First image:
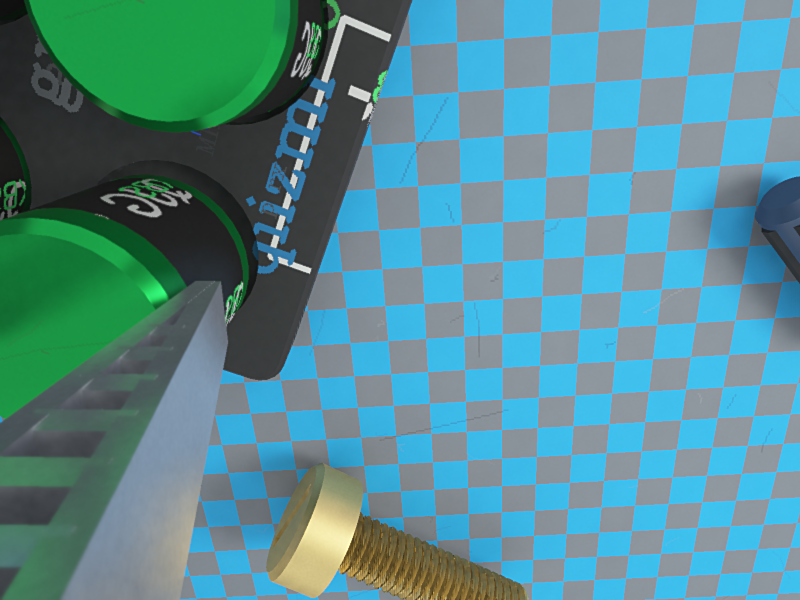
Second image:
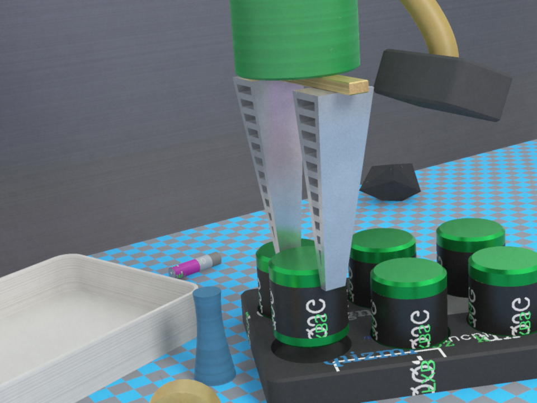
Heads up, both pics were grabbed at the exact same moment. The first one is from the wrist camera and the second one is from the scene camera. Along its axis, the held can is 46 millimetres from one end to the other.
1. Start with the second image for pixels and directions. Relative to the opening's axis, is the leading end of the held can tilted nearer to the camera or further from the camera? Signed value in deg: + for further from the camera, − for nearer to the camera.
0
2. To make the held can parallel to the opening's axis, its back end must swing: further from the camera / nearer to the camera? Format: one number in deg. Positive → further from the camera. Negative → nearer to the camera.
0
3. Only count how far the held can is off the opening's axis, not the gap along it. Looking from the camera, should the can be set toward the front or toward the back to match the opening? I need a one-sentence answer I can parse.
It should be set toward the back.
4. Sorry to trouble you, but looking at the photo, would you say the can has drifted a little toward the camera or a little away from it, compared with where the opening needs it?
toward
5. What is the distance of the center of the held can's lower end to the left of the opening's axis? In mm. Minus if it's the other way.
-1
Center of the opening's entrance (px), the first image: (169, 250)
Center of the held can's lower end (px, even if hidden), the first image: (163, 261)
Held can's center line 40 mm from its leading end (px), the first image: (72, 331)
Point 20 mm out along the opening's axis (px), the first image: (134, 277)
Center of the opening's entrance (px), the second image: (311, 344)
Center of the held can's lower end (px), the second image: (311, 333)
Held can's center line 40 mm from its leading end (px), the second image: (307, 267)
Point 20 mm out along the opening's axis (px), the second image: (309, 312)
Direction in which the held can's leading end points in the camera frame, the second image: [0.07, 0.96, 0.28]
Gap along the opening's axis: 8 mm
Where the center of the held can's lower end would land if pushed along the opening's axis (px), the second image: (312, 345)
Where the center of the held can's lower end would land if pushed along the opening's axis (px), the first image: (175, 251)
